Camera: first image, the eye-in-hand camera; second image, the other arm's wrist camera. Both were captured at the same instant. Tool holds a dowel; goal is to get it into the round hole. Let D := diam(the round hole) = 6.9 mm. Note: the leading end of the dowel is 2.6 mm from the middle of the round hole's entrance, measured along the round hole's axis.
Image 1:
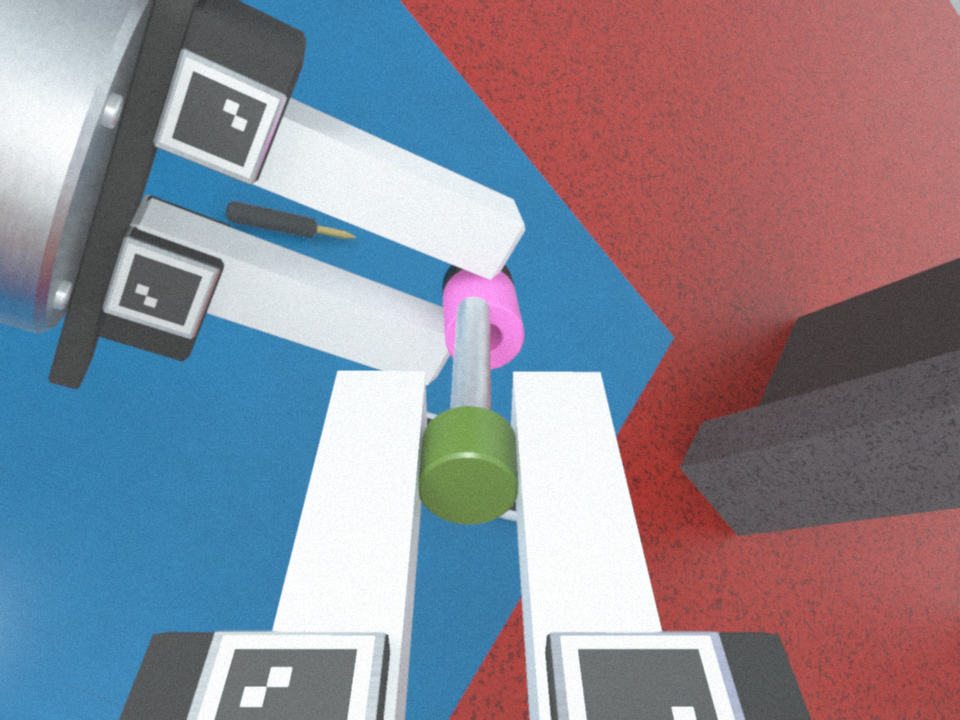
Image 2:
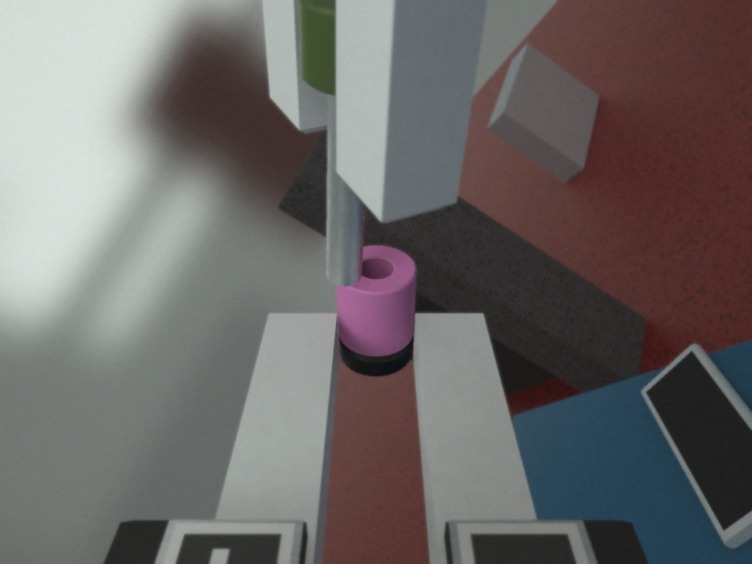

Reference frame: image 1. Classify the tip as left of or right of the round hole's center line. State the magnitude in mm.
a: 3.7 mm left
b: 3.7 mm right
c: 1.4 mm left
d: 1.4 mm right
c
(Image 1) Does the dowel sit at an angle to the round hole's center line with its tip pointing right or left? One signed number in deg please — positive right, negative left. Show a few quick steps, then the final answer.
Tip at (473, 311)
30 mm back along its center line: (470, 411)
If it were straight, that would be at (485, 407)
The difference has a component of 15.3 px left
At about 6.35 px/mm, that's 15.3 / 6.35 = 2.4 mm
Its rear end leans asin(2.4 / 30) = 5° that way, so its tip points right
Answer: 5
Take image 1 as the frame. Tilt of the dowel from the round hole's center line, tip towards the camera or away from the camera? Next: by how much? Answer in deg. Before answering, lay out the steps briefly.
If it were straight, the dowel would be seen about 30° from end-on
It's seen about 32° from end-on
Its rear end leans 32 - 30 = 2° away from the camera, so its tip points towards the camera
Answer: 2 degrees towards
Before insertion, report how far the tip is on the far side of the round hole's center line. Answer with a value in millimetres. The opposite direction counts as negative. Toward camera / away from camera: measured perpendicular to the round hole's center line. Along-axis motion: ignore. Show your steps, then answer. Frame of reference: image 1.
Image 1: tip at (473, 311), round hole at (484, 338)
Image 2: tip at (344, 274), round hole at (375, 267)
Let g be the gap along the axis, d the offset away from image 1's camera, and s the offset to the right in image 1
s ≈ -1.4 mm
In image 1 it looks -5.4 mm out along the axis: 0.54 g + 0.84 d + 0.01 s = -5.4
In image 2 it looks -1.4 mm out along the axis: 0.8 g + 0.34 d + 0.49 s = -1.4
Solving: g = 2.5 mm, d = -8.0 mm
Answer: -8.0
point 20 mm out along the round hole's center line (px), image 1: (493, 398)
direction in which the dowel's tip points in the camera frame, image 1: [0.01, -0.58, 0.81]
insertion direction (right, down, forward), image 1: [-0.07, -0.56, 0.83]
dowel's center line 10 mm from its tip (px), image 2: (345, 230)
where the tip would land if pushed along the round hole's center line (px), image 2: (344, 285)
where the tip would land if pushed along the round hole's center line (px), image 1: (472, 304)
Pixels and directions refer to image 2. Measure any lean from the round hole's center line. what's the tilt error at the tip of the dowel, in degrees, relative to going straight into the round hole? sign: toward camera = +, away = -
-3°
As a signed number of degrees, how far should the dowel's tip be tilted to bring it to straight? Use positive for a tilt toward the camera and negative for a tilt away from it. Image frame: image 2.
+3°
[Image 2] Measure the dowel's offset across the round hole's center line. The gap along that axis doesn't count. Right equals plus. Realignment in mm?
6.0 mm
